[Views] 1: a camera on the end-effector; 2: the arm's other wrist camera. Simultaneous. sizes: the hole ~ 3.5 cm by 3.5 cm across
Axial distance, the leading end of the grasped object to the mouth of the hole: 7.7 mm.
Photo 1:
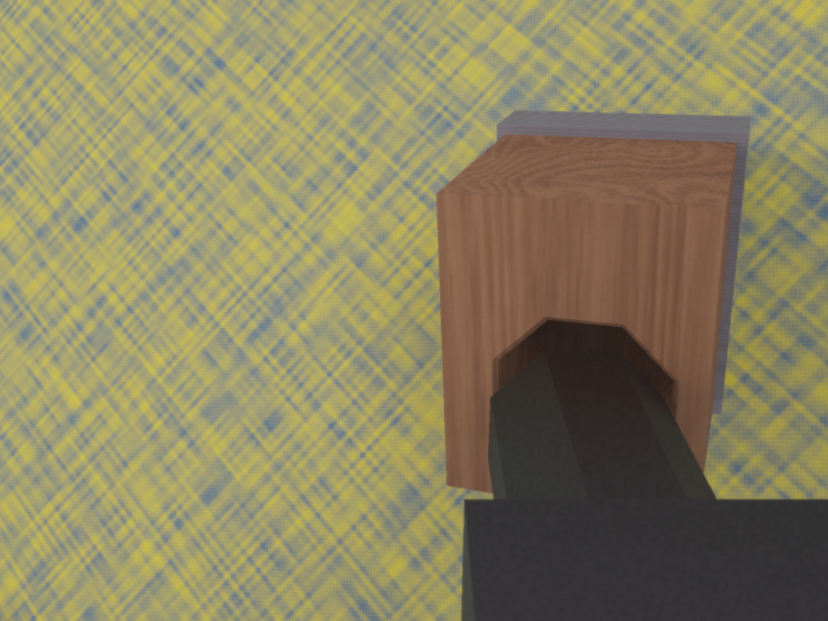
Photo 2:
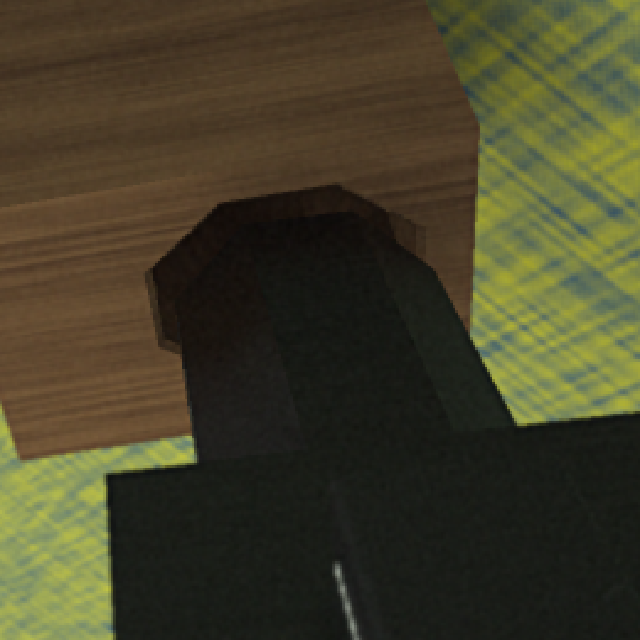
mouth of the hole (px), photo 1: (581,404)
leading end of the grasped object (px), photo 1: (574,428)
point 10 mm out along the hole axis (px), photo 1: (571,428)
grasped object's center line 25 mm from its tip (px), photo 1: (598,503)
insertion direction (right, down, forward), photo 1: [0.34, -0.38, 0.86]
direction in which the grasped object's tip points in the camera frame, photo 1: [0.00, -0.38, 0.92]
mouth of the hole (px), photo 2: (287,289)
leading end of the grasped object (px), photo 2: (307,331)
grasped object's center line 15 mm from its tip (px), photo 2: (328,394)
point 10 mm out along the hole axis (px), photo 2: (301,347)
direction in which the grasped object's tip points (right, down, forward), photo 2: [0.00, -0.38, 0.92]
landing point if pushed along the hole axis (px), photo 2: (296,287)
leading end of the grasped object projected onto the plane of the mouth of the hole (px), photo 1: (581,409)
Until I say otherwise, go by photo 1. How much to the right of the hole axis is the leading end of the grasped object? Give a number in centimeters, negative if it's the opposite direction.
0.04
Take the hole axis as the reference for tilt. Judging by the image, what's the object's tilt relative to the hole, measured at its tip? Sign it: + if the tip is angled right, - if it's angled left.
-19°
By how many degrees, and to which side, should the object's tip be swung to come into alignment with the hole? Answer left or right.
19 degrees, right
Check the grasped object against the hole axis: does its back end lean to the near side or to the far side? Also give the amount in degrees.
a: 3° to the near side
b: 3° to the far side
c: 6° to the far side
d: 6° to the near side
d
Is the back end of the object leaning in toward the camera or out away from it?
toward
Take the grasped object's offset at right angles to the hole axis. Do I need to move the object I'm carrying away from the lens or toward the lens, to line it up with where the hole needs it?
I need to move it toward the lens.
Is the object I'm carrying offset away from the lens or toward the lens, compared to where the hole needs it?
It's offset away from the lens.
